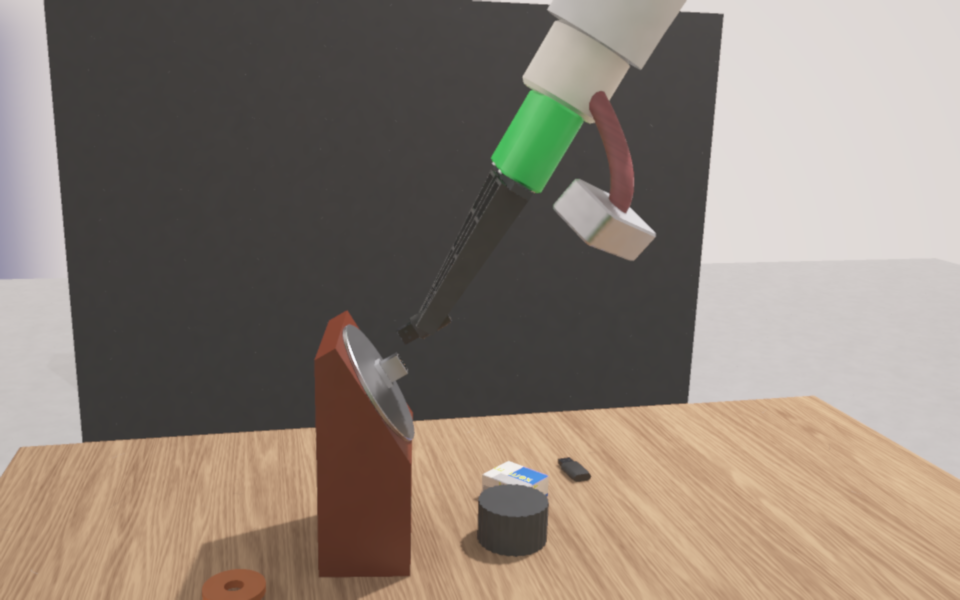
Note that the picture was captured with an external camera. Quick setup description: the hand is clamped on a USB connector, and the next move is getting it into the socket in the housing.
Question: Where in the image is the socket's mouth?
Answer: (402, 362)
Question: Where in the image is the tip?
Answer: (400, 337)
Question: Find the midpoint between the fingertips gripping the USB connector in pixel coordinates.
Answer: (424, 327)
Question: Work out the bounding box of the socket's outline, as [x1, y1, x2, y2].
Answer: [397, 354, 407, 371]
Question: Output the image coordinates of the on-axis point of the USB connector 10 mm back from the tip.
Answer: (413, 330)
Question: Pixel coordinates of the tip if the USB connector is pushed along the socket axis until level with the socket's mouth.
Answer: (391, 342)
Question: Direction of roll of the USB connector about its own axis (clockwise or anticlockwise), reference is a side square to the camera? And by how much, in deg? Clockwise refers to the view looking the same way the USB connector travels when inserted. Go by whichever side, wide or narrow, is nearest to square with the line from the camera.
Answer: Unclear from this view: probably between 3° clockwise and 25° anticlockwise. A closer look or another angle would help.
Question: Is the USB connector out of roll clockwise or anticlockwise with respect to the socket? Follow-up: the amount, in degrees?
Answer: Unclear from this view: probably between 7° clockwise and 20° anticlockwise. A closer look or another angle would help.
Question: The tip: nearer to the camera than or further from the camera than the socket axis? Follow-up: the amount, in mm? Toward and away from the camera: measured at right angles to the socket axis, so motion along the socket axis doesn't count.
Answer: Hard to tell from this view: probably between 3.0 mm nearer and 13.0 mm further. I'd look again from closer, or from another side.
